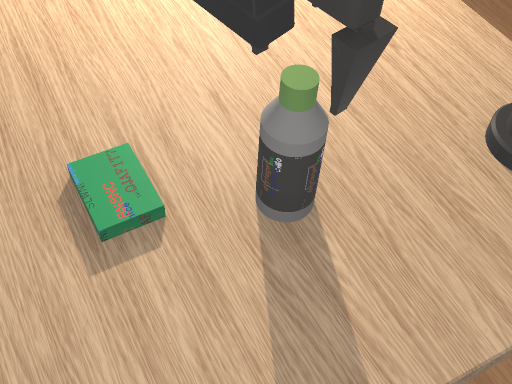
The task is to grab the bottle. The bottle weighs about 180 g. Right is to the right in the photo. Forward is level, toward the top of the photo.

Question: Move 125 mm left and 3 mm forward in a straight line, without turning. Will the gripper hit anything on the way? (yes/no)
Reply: no
